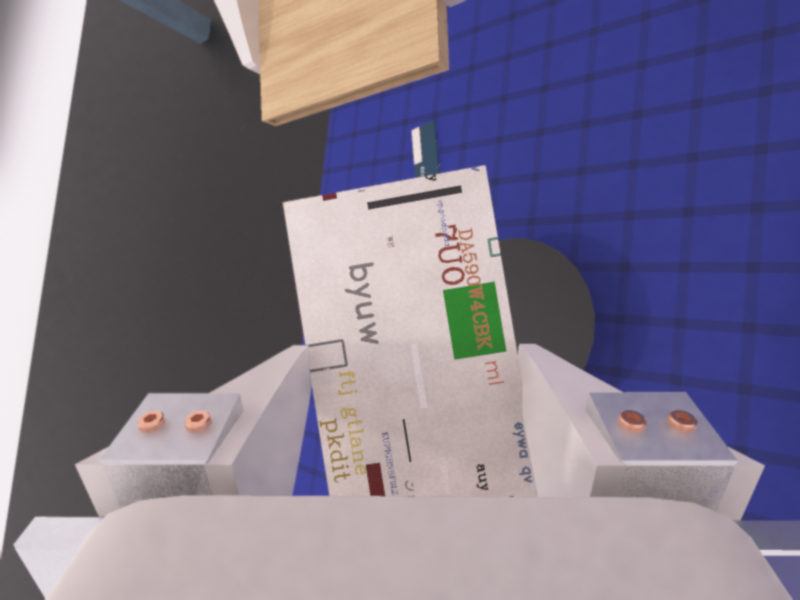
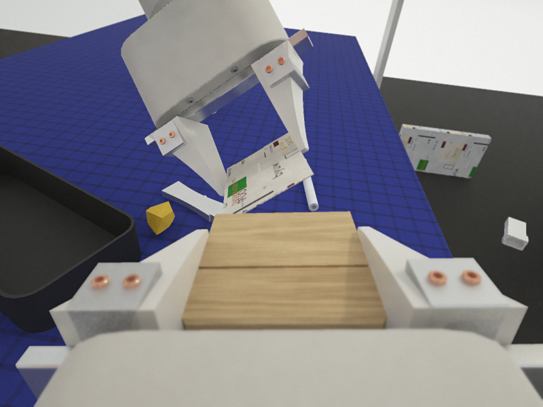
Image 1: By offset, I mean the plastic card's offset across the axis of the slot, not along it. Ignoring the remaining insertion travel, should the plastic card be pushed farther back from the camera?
Yes.

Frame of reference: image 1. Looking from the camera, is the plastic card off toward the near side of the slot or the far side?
Near side

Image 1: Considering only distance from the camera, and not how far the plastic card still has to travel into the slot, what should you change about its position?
Move it farther from the camera

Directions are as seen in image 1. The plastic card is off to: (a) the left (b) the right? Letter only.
b

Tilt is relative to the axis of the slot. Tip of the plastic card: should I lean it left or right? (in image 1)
Right.

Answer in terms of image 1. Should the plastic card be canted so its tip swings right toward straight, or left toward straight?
Right
